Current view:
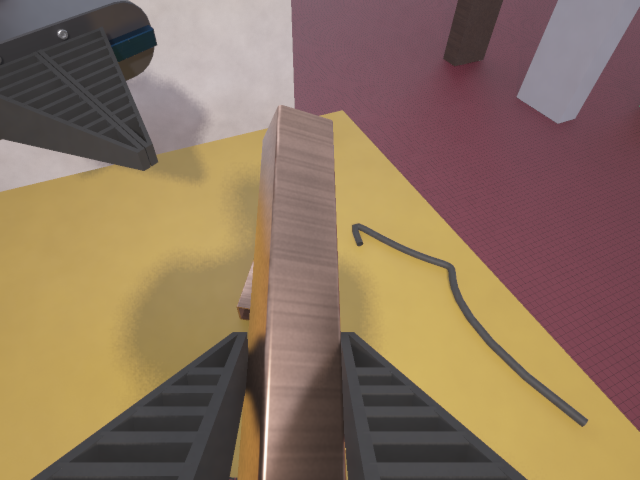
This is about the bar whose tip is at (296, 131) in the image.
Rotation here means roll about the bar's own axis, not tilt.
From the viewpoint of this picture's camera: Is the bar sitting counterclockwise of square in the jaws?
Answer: No
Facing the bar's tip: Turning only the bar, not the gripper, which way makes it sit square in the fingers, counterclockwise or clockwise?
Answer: Clockwise
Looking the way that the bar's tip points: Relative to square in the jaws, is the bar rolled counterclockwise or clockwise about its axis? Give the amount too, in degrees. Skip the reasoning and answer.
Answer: Clockwise, 22 deg
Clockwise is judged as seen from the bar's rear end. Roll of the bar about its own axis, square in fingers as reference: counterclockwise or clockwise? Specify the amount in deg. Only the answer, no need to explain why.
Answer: Clockwise, 22 deg
